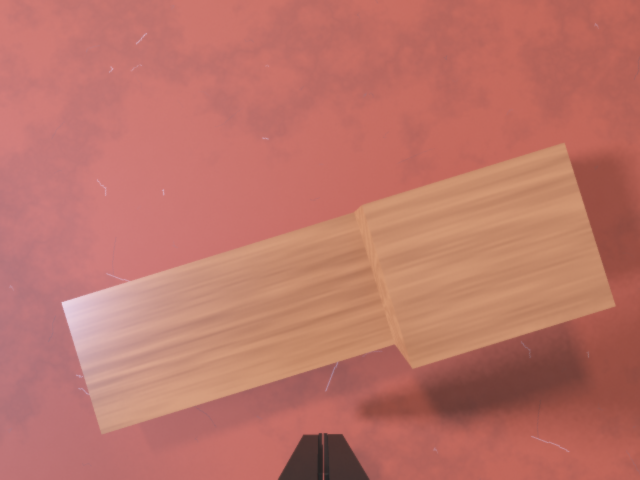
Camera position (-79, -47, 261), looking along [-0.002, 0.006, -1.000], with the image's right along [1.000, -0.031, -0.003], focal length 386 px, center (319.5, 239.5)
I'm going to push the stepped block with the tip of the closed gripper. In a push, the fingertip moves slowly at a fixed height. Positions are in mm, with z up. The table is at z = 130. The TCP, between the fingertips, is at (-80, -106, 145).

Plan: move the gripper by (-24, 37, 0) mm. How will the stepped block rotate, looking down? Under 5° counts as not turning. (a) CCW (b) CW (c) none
b

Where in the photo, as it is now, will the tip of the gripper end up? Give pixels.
(238, 318)
